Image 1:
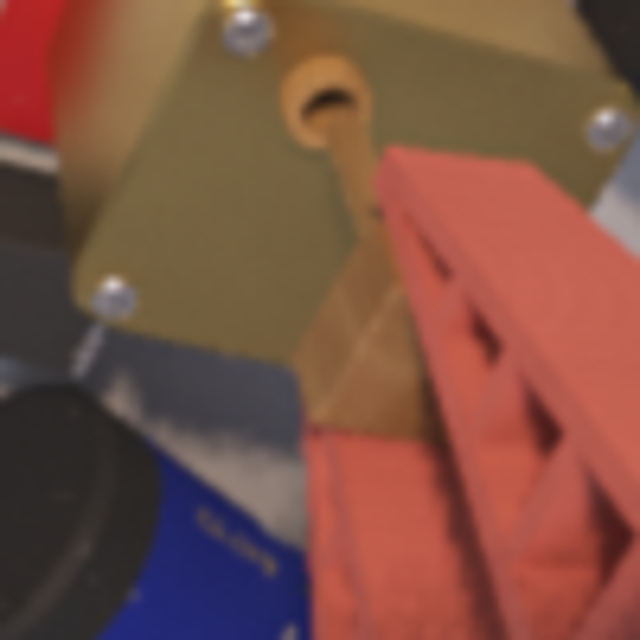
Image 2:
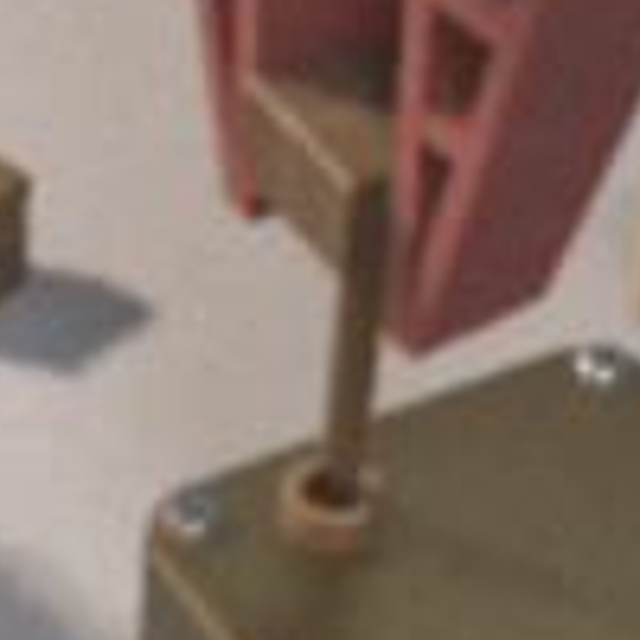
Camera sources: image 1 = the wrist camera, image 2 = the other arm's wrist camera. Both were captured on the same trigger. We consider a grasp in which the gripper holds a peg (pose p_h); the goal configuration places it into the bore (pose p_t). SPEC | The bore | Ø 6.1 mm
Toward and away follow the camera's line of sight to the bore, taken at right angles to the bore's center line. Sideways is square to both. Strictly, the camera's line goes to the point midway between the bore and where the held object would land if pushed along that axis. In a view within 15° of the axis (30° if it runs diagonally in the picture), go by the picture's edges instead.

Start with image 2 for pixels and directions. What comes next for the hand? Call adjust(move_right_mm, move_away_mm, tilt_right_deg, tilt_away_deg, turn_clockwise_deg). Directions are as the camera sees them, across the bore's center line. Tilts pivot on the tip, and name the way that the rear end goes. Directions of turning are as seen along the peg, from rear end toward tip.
adjust(-0.6, -0.6, 0, 0, 0)
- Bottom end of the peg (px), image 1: (339, 118)
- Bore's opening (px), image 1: (329, 111)
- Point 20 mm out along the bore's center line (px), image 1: (373, 223)
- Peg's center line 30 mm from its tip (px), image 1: (407, 297)
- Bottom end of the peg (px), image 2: (341, 476)
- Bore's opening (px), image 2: (333, 490)
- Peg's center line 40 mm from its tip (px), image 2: (380, 109)
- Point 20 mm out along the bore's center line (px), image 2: (352, 317)
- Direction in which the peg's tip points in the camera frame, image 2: [-0.06, 0.65, 0.76]
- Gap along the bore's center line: 1.2 mm
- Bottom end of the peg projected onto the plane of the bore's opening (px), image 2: (340, 486)
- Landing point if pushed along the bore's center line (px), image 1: (336, 112)

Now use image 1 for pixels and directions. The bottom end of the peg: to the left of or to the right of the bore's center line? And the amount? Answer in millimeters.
Right, 0.7 mm
